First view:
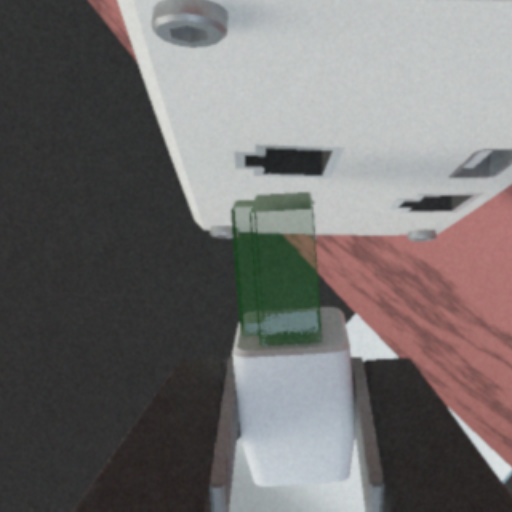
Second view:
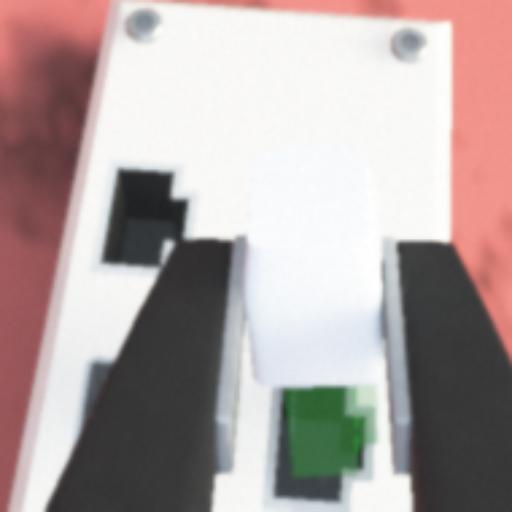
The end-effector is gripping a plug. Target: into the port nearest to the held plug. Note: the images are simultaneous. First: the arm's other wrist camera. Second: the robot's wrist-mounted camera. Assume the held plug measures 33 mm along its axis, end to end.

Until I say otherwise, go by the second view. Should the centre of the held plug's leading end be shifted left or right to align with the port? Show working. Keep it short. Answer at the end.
Tip at (326, 426), port at (311, 439)
Gap along the axis ≈ 4.5 mm
Pushed straight in, it lands at (324, 438)
Its miss has a component of 13.6 px right
Scale that way ≈ 9.38 px/mm
Offset = 13.6 / 9.38 = 1.4 mm
Final answer: Left
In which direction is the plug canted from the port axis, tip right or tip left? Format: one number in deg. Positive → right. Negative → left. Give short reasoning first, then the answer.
Tip at (326, 426)
30 mm back along its center line: (310, 215)
If it were straight, that would be at (338, 326)
The difference has a component of 27.2 px left
At about 11.23 px/mm, that's 27.2 / 11.23 = 2.4 mm
Its back end leans asin(2.4 / 30) = 5° that way, so its tip points right
Final answer: 5
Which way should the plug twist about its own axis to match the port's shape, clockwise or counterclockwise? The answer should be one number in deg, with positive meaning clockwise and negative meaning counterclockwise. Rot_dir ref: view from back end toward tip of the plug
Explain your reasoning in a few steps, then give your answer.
Across its tip, its midline runs from (283, 427) to (368, 425)
Matched to the port, that would run from (284, 425) to (368, 427)
So it's rolled about 4° counterclockwise
Final answer: 4
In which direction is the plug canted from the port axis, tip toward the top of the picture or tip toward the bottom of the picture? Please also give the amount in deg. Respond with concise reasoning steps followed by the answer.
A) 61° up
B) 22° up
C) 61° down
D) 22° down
Tip at (326, 426)
30 mm back along its center line: (310, 215)
If it were straight, that would be at (338, 326)
The difference has a component of 120.3 px toward the top of the picture
At about 10.97 px/mm, that's 120.3 / 10.97 = 11.0 mm
Its back end leans asin(11.0 / 30) = 22° that way, so its tip points toward the bottom of the picture
Final answer: D
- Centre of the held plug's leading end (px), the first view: (282, 201)
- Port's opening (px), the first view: (296, 162)
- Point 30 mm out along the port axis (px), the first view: (291, 431)
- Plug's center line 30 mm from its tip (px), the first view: (299, 440)
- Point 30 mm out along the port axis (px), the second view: (319, 345)
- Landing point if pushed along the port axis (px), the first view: (283, 162)
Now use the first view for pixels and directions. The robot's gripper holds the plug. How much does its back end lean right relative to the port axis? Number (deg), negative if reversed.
5
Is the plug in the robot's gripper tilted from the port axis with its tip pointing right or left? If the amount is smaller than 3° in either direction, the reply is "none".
Left
